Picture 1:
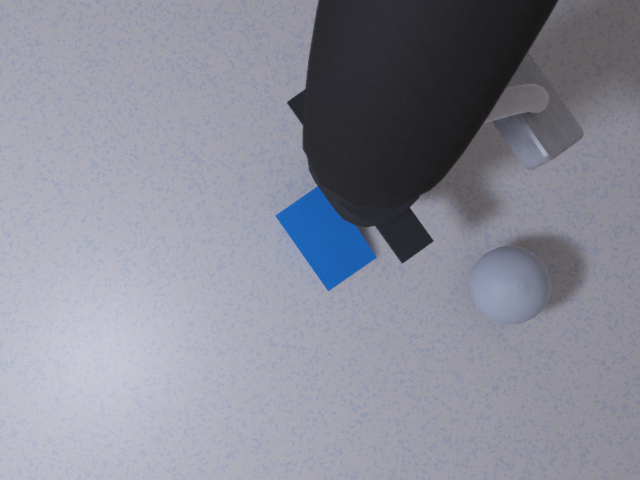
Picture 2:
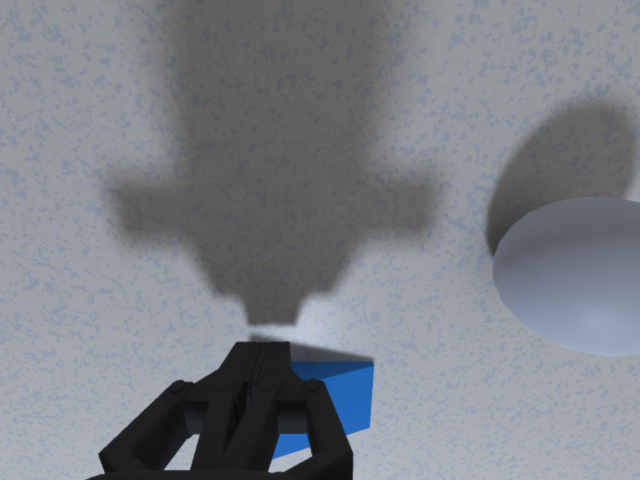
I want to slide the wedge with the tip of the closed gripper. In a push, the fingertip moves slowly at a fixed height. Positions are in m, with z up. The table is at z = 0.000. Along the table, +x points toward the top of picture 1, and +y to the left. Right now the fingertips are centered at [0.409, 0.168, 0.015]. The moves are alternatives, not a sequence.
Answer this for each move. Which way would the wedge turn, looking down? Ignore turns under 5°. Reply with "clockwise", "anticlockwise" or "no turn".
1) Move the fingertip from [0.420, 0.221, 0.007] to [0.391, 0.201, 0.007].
no turn
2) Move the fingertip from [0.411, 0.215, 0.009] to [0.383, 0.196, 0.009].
no turn
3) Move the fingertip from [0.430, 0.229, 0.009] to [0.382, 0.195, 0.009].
no turn
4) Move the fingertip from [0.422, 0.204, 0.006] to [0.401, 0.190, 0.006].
clockwise
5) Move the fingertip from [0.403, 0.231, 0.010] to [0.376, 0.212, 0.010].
anticlockwise
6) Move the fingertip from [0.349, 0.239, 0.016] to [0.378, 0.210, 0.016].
clockwise
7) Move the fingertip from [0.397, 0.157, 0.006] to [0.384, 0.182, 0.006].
no turn
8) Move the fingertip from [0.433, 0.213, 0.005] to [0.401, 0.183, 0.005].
clockwise
